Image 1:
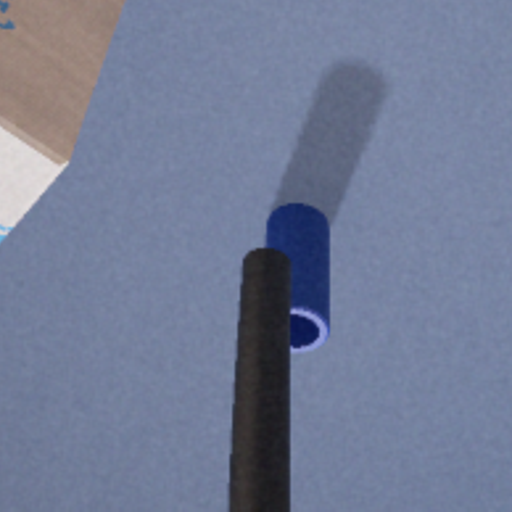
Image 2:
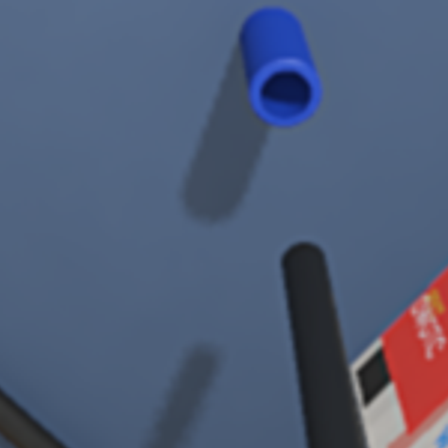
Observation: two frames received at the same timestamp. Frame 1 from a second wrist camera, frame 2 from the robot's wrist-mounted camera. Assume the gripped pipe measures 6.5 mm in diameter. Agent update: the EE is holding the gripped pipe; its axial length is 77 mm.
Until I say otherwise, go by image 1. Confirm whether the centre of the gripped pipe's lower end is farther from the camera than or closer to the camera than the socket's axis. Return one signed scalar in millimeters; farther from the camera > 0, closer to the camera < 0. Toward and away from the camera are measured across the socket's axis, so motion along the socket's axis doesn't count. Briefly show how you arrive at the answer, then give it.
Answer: Image 1: tip at (267, 265), socket at (294, 331)
Image 2: tip at (303, 261), socket at (285, 94)
Let g be the gap along the axis, d the offset away from image 1's camera, and s the offset to the right in image 1
s ≈ -4.2 mm
In image 1 it looks -8.6 mm out along the axis: 0.72 g + 0.69 d + 0.01 s = -8.6
In image 2 it looks 23.8 mm out along the axis: 0.38 g - 0.87 d - 0.31 s = 23.8
Solving: g = 9.1 mm, d = -21.9 mm
Final answer: -21.9
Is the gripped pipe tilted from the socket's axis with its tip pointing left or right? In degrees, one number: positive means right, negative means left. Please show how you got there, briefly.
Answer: Tip at (267, 265)
30 mm back along its center line: (260, 441)
If it were straight, that would be at (257, 441)
The difference has a component of 3.2 px right
At about 9.15 px/mm, that's 3.2 / 9.15 = 0.3 mm
Its rear end leans asin(0.3 / 30) = 1° that way, so its tip points left
Final answer: -1
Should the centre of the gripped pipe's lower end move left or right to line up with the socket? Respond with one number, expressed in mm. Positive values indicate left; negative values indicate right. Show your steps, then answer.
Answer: Tip at (267, 265), socket at (294, 331)
Gap along the axis ≈ 9.0 mm
Pushed straight in, it lands at (270, 221)
Its miss has a component of 29.7 px left
Scale that way ≈ 7.05 px/mm
Offset = 29.7 / 7.05 = 4.2 mm
Final answer: -4.2
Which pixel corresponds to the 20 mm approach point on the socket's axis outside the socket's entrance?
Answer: (292, 432)
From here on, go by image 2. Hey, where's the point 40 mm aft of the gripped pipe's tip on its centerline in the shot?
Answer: (333, 432)
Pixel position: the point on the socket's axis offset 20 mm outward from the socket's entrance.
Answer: (300, 153)
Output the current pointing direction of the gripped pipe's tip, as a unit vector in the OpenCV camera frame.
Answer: [0.06, -0.25, 0.97]
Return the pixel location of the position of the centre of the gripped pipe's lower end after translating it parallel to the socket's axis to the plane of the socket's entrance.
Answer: (297, 231)
